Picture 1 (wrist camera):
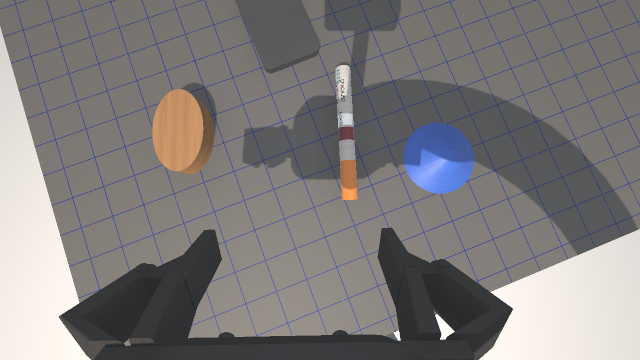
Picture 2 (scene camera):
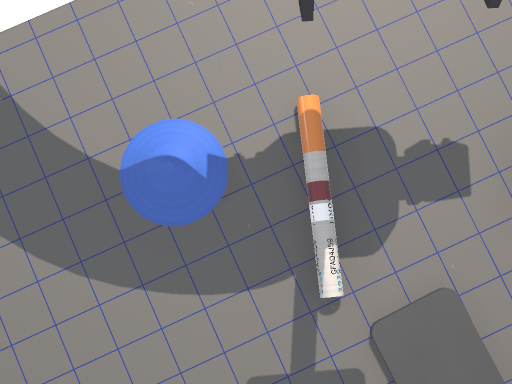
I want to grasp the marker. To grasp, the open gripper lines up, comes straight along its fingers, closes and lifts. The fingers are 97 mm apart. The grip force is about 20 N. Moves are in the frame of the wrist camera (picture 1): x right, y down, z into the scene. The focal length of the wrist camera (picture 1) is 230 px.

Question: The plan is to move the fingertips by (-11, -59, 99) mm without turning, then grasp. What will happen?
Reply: A finger hits the marker on the way in.
